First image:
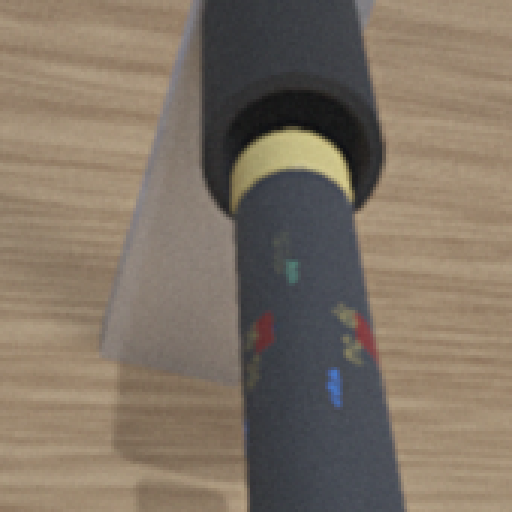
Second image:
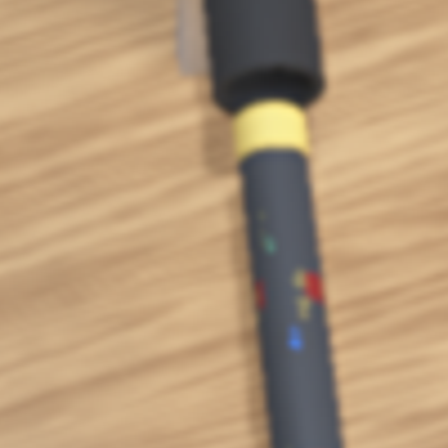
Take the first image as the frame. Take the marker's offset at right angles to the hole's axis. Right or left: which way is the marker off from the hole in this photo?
It's off to the left.
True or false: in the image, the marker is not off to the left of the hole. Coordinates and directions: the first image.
False
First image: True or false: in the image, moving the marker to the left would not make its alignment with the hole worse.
False
